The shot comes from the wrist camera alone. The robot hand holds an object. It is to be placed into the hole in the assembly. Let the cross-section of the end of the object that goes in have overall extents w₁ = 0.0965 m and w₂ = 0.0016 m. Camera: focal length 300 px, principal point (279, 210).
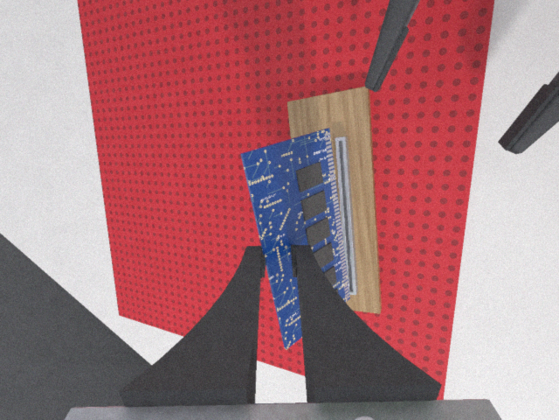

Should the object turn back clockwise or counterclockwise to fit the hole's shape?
counterclockwise
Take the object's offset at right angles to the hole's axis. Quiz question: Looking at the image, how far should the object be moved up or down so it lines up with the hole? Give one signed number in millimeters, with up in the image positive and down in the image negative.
-6.4 mm
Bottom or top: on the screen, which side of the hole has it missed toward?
top
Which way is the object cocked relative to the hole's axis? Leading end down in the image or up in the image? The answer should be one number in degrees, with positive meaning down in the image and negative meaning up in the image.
-13
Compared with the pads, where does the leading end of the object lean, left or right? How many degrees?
50° right
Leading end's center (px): (340, 221)
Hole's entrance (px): (345, 219)
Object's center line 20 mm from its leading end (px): (313, 236)
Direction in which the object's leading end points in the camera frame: [0.76, -0.35, 0.55]
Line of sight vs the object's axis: 48°
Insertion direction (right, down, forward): [0.42, -0.19, 0.89]
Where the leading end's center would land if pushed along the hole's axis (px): (352, 210)
